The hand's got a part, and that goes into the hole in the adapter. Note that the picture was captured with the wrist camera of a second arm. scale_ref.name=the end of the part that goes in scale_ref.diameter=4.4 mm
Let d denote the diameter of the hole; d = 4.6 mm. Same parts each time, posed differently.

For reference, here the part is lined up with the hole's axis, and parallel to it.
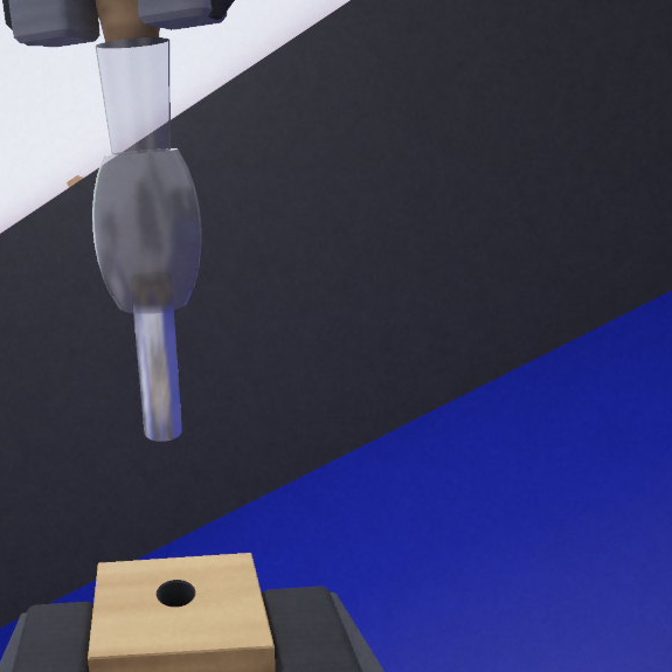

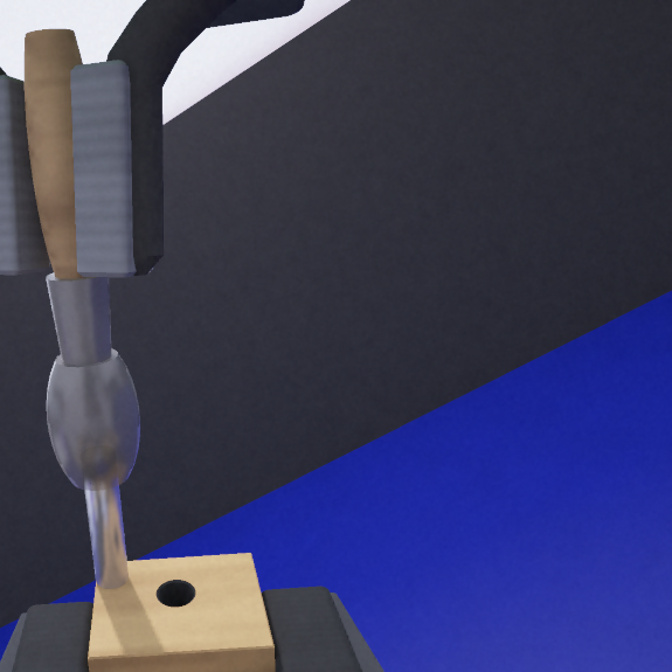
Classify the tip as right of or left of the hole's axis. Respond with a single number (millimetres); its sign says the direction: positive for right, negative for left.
-8

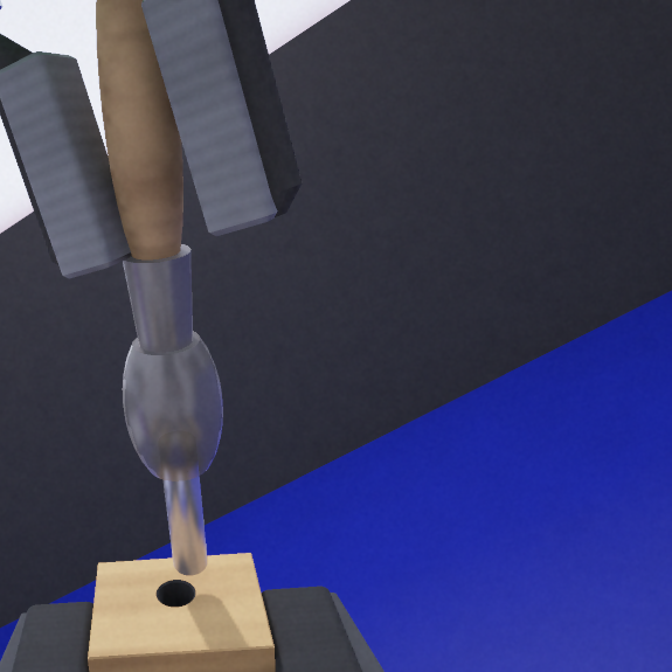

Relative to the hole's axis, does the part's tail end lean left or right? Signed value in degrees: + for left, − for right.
2

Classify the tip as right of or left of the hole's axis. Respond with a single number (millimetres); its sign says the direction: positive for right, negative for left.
2

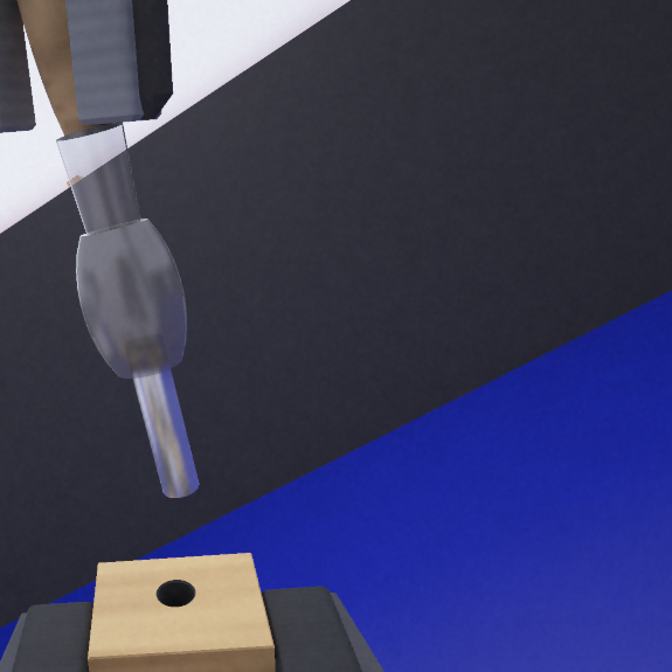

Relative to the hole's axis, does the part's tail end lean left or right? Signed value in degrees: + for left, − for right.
9

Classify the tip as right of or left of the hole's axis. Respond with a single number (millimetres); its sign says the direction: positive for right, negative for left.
2

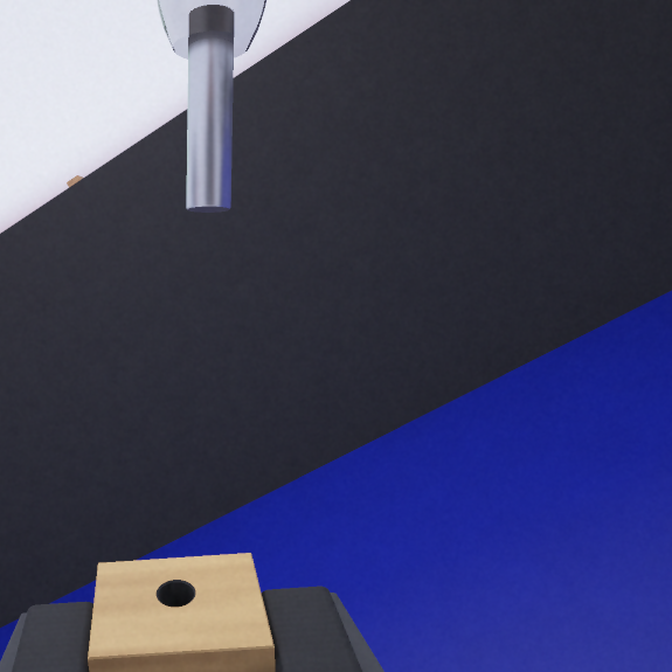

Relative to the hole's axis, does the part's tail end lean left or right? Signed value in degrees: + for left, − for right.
-4

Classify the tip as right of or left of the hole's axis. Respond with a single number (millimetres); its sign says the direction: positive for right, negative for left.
6
